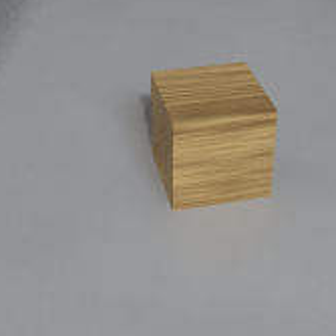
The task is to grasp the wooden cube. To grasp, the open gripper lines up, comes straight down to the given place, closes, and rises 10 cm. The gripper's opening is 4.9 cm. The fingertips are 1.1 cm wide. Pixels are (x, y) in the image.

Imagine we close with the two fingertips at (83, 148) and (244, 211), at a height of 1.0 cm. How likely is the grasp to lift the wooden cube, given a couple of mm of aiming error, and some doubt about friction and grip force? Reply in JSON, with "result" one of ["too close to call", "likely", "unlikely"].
{"result": "unlikely"}
